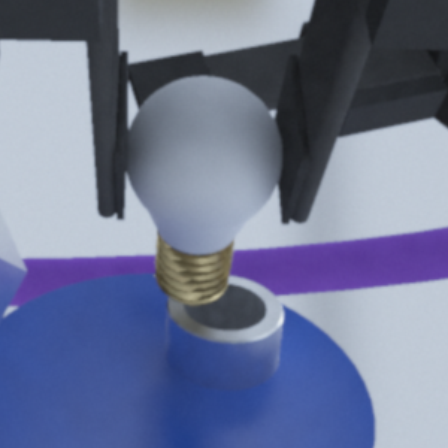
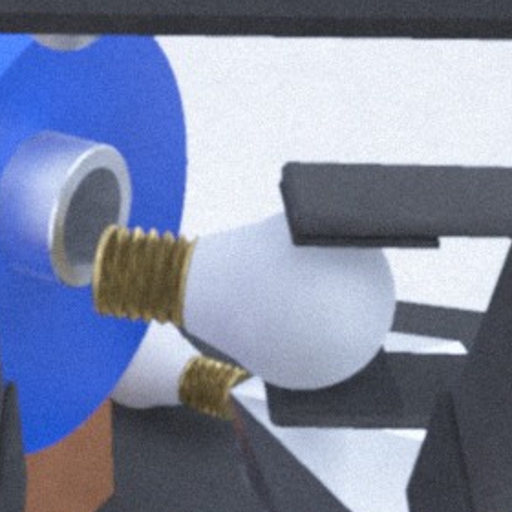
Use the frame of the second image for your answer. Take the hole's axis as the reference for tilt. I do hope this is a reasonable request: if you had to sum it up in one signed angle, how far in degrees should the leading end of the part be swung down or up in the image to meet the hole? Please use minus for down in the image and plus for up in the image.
+8.6°

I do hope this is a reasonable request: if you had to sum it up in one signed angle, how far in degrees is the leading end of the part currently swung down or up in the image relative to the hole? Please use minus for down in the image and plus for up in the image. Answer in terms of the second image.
-8.6°

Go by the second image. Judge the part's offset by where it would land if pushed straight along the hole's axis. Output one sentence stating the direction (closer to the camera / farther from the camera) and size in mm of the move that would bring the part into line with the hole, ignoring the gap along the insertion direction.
Move it 0.8 mm closer to the camera.

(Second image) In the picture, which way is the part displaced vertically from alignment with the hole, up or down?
Down

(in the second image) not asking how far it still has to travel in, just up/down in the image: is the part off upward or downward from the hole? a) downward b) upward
a

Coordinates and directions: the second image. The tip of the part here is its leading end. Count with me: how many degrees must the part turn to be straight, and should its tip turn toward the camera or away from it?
14.6 degrees, away from the camera.

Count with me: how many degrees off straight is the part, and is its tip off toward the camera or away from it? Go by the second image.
14.6 degrees, toward the camera.

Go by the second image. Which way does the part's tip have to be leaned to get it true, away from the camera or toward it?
Away
